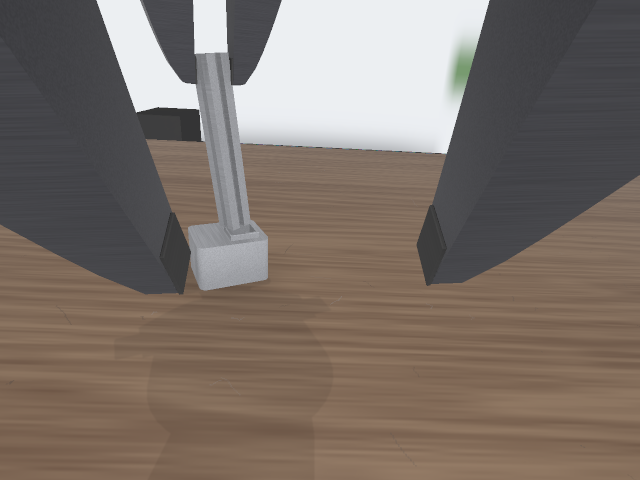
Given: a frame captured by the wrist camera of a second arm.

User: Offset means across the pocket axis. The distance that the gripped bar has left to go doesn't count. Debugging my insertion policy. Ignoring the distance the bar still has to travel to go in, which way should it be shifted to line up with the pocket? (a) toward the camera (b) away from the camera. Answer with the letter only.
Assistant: b
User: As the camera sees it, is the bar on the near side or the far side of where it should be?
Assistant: the near side
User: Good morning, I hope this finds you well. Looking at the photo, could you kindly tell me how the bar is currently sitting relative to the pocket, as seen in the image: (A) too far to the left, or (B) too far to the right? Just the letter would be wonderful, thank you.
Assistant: A
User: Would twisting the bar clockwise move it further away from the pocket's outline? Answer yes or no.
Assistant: No
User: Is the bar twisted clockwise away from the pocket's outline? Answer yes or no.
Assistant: No
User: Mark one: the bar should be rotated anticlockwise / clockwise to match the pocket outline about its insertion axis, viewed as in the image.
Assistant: clockwise
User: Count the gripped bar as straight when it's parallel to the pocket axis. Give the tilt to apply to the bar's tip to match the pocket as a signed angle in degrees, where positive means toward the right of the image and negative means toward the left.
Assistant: -6°
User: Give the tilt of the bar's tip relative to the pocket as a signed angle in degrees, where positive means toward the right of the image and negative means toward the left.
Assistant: +6°
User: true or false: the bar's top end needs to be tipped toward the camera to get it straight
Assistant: false
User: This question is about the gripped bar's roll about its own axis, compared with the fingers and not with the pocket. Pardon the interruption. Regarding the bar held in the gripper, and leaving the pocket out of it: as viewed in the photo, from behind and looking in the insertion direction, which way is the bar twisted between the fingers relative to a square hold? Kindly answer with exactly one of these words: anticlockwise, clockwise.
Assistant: anticlockwise
